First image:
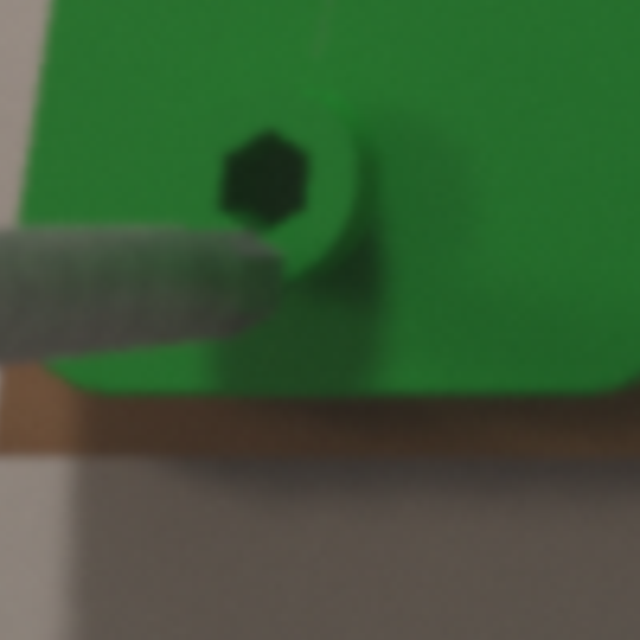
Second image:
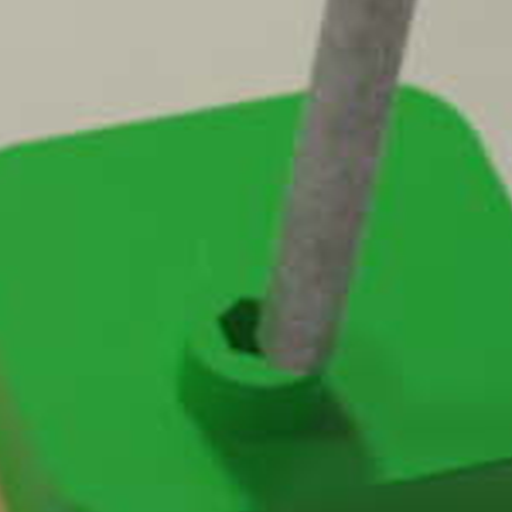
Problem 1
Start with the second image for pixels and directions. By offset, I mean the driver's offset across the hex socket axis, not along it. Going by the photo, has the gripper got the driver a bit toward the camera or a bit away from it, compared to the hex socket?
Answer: A bit toward the camera, 4.7 mm.

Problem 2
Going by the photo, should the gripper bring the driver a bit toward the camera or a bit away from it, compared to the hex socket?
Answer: A bit away from the camera, 4.7 mm.

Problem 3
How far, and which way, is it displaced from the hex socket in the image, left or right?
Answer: 3.0 mm right
